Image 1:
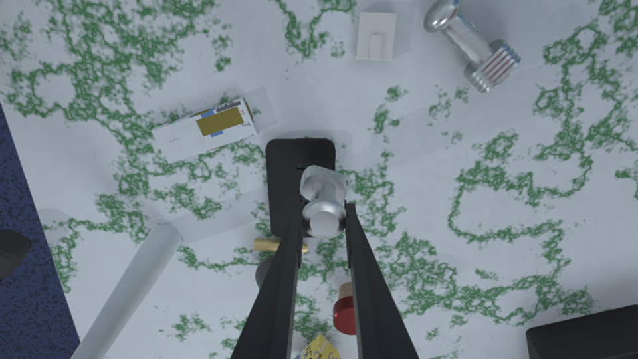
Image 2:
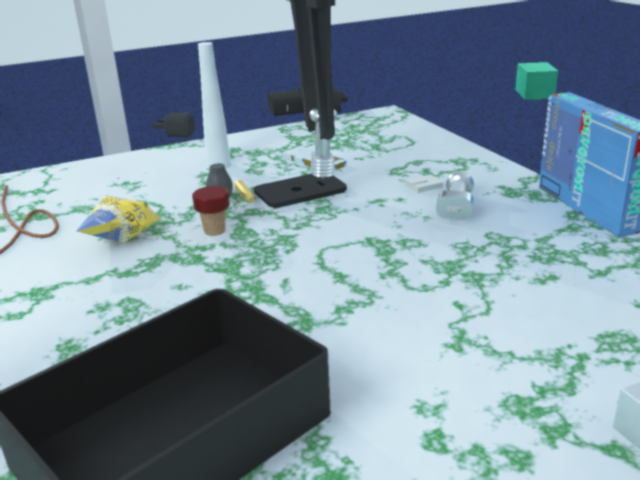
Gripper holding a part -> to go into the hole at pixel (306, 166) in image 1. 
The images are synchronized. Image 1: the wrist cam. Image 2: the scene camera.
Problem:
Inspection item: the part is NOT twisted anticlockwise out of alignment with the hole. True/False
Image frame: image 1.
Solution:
True
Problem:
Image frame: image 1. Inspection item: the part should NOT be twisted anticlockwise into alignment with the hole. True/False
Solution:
False
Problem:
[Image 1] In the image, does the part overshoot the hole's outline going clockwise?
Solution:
Yes.
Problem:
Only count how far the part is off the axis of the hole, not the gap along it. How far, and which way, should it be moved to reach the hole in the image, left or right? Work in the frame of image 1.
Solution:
11.5 mm left
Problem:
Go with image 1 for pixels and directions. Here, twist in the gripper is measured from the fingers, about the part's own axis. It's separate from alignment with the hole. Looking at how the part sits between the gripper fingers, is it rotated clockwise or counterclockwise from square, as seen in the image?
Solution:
Clockwise
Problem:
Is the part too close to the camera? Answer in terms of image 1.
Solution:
No.
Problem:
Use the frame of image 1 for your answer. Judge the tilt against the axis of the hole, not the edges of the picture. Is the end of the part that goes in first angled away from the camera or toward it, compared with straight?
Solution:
away
